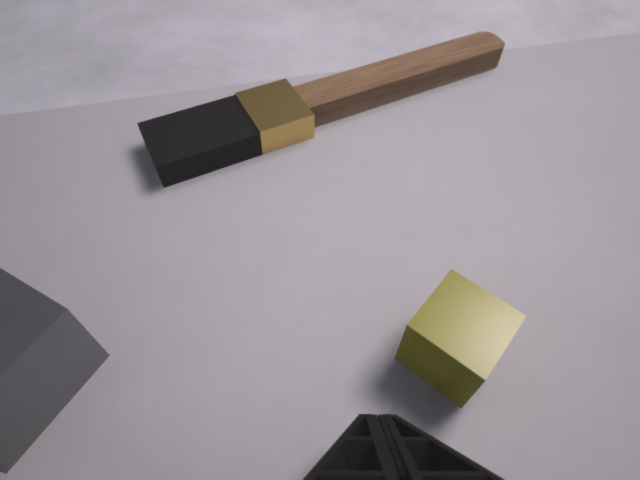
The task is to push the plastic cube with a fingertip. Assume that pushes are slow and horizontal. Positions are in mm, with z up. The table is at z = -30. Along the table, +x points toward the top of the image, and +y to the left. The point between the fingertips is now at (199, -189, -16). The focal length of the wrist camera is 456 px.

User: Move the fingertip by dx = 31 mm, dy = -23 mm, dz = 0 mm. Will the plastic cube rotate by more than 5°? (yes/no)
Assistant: yes

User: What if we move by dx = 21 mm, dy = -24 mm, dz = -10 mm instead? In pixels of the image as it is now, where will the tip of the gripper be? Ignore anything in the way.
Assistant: (446, 373)

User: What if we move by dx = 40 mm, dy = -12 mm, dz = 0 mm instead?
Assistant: (407, 302)
